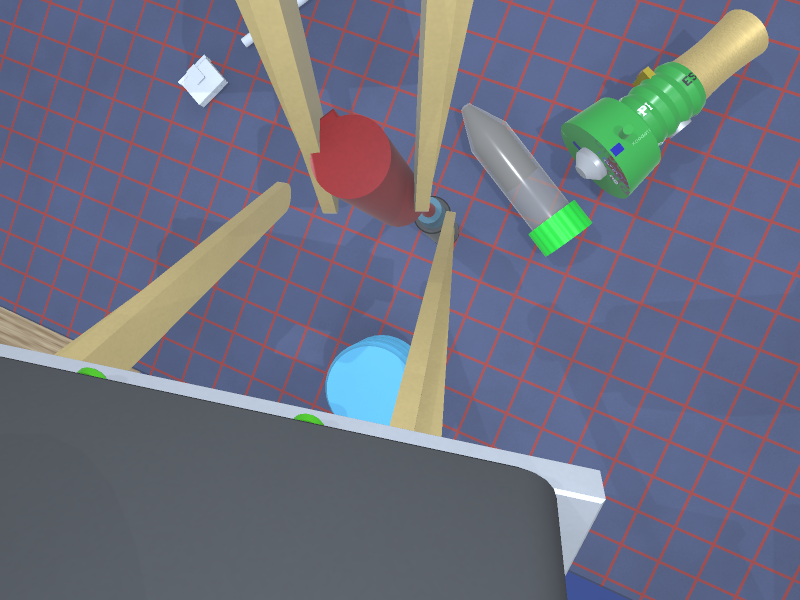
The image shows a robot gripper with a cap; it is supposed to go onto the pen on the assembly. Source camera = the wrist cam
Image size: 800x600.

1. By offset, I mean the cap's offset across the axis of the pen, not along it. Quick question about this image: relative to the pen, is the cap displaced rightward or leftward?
It's displaced leftward.

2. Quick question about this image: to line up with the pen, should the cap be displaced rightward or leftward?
It should be displaced rightward.

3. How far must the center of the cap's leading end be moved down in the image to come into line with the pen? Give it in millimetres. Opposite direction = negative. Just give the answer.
-3.4

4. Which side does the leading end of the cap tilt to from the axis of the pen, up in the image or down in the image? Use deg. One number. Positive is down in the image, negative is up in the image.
0

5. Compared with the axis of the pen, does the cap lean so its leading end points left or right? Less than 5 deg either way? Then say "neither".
neither

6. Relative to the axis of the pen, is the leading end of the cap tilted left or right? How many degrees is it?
right, 1 deg
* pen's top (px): x=425, y=206
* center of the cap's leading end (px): x=398, y=199
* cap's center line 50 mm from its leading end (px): x=352, y=158
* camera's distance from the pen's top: 18.6 cm
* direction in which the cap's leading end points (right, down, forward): [0.17, -0.04, 0.98]
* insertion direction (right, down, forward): [0.15, -0.04, 0.99]
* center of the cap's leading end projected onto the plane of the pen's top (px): x=415, y=215
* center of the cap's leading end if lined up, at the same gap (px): x=411, y=187
